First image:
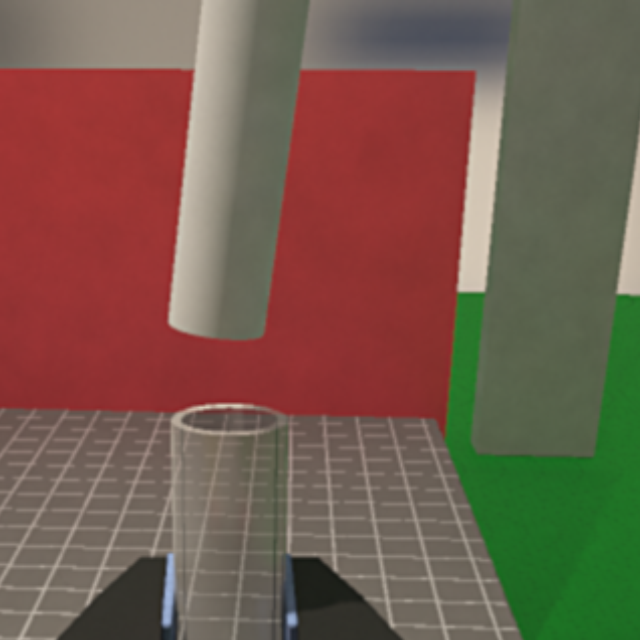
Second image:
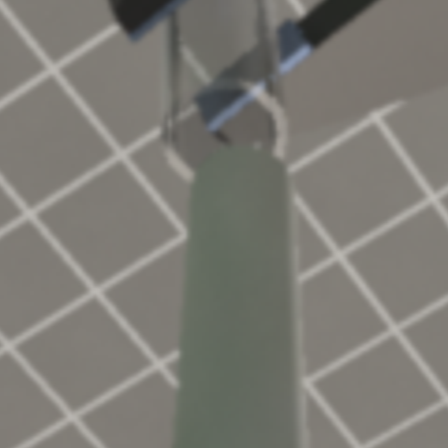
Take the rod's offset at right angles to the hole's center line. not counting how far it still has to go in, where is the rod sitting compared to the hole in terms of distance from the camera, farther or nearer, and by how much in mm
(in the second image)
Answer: farther, 0.9 mm

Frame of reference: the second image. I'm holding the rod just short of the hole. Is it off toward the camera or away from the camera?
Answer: It's off away from the camera.

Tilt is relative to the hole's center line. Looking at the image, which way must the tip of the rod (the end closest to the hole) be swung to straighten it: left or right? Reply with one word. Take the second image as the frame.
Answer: left

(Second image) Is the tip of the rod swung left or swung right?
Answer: It's swung right.

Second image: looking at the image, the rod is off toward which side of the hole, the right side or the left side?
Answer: the right side

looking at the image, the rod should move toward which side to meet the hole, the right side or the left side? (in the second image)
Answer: the left side

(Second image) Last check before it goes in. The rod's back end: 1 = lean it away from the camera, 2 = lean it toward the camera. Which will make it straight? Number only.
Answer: 1
